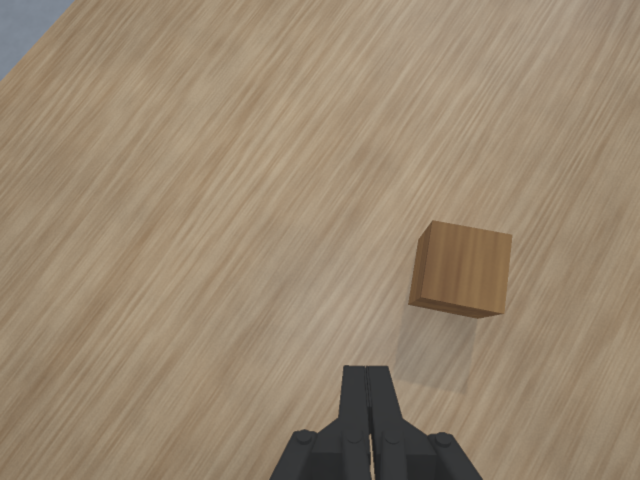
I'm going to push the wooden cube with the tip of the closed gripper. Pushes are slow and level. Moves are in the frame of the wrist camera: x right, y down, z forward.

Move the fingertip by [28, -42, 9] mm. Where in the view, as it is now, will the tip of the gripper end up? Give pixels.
[431, 270]

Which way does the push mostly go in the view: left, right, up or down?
up

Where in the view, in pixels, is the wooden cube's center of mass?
[456, 272]

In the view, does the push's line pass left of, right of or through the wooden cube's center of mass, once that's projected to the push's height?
Left of it

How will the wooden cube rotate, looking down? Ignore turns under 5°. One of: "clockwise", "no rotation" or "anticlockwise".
clockwise
